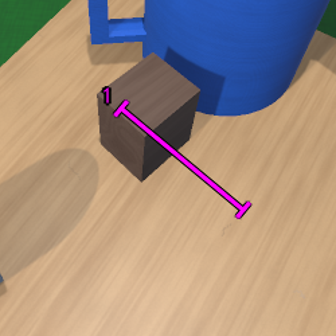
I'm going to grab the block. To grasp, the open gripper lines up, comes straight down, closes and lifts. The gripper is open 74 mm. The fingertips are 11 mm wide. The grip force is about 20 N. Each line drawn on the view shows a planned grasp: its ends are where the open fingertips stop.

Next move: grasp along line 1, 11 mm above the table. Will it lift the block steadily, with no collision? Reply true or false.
true
